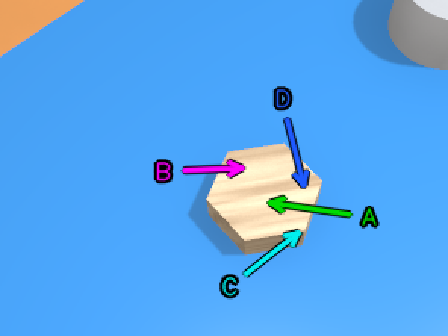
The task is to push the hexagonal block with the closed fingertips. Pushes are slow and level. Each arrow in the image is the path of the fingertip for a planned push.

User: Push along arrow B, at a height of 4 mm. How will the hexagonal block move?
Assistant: It slides, and turns clockwise by about 15° (seen from above).

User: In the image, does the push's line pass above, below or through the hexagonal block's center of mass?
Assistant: Above it

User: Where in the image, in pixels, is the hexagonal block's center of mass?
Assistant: [264, 198]

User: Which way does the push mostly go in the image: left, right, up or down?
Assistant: right

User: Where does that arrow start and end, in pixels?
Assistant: From [184, 170] to [241, 168]
